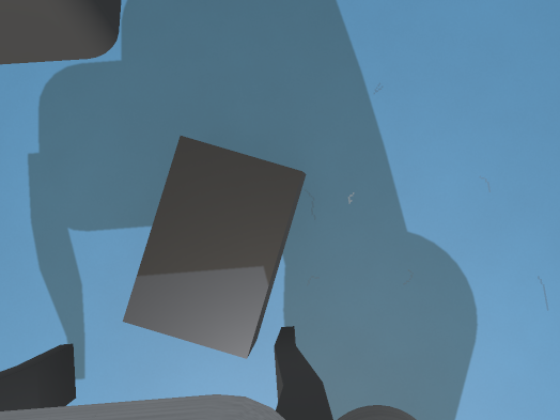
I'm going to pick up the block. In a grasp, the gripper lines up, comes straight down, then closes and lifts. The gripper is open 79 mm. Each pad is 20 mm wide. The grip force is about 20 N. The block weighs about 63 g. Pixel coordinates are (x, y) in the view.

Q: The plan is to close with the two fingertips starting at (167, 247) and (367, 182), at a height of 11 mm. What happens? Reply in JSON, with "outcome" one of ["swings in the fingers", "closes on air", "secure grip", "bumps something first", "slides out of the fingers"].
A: {"outcome": "bumps something first"}
